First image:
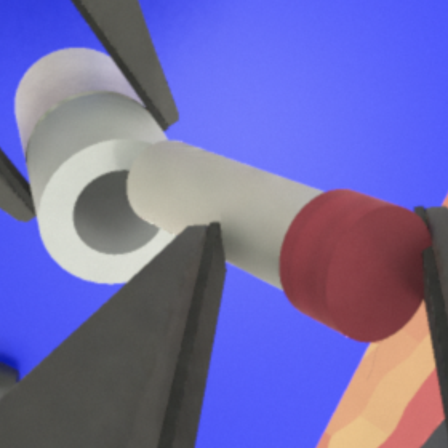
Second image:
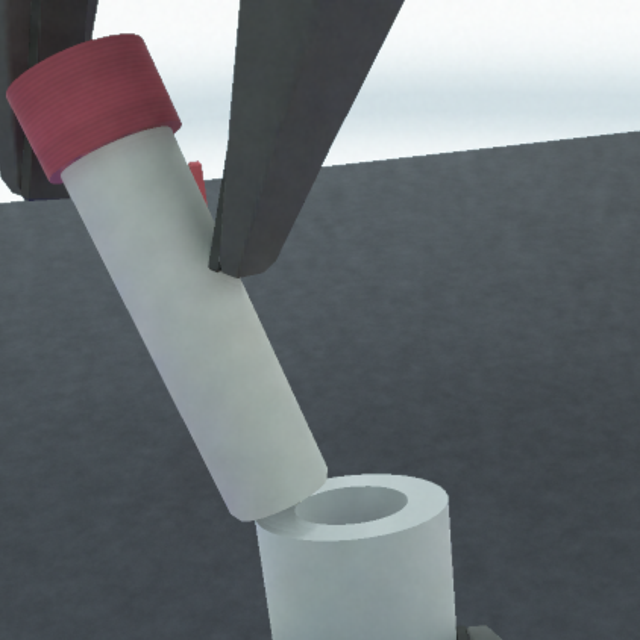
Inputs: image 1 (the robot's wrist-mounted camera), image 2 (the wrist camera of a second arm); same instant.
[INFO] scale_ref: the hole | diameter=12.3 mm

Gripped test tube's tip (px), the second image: [282, 498]
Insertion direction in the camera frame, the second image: [0.09, 0.92, 0.37]
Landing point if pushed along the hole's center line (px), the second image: [284, 513]

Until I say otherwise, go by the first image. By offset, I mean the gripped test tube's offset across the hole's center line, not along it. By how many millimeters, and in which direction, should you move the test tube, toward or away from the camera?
2 mm away from the camera

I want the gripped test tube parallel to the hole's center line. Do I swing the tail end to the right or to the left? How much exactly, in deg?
Left, 18°
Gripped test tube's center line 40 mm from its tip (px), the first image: [353, 261]

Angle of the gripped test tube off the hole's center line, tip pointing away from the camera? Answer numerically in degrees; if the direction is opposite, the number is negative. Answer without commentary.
1
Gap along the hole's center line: 2 mm
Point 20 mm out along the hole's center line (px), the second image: [331, 316]
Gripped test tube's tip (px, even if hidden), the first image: [162, 180]
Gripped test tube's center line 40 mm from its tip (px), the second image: [99, 118]
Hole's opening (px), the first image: [120, 212]
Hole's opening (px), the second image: [351, 504]
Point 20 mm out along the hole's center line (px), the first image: [147, 282]
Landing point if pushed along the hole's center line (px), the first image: [160, 175]

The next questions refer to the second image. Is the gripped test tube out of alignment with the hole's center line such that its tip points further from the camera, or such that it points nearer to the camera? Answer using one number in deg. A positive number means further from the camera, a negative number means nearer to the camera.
-4

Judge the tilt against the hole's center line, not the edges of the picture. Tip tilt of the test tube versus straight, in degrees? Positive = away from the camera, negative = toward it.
-4°

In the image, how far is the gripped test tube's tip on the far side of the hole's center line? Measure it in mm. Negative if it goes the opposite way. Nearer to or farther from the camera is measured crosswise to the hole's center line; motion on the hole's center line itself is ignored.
-1
